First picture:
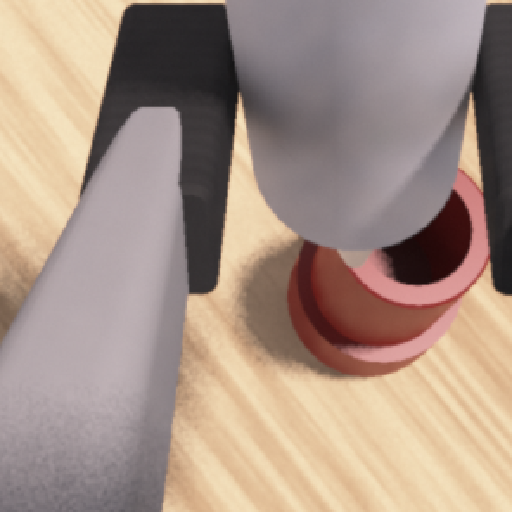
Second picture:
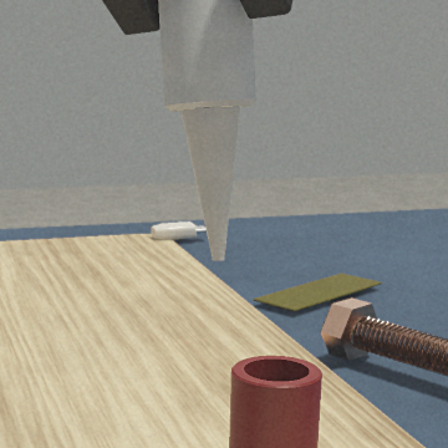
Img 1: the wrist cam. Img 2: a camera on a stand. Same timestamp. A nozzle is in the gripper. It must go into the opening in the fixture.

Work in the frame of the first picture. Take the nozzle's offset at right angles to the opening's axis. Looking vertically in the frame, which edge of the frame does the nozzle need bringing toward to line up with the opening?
The top edge
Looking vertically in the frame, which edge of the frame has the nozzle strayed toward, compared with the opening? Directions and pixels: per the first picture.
The bottom edge
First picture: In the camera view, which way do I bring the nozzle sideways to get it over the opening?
To the right
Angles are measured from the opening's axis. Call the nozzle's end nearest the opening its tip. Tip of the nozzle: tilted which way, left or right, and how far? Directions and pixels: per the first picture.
7° to the right
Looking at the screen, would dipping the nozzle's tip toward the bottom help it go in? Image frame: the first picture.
No
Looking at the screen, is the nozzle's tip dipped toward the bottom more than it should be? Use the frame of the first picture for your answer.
Yes
